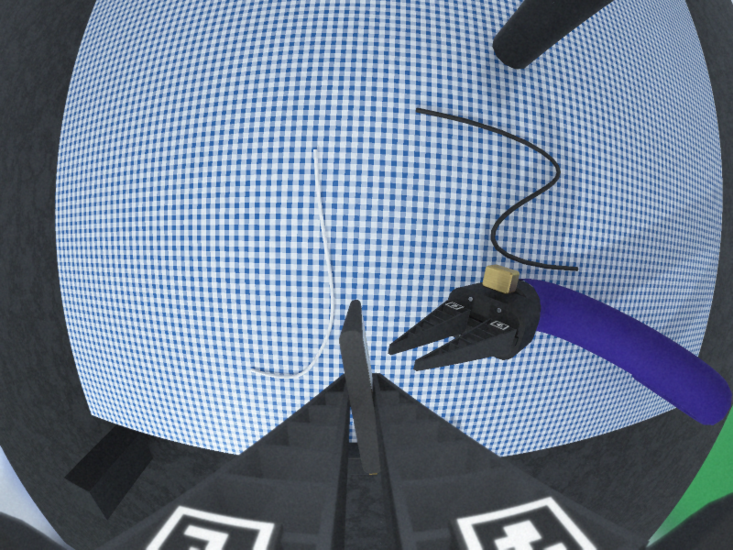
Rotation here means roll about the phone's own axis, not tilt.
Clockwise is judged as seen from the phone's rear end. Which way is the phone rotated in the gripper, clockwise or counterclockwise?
counterclockwise

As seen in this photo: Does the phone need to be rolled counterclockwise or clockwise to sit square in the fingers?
clockwise
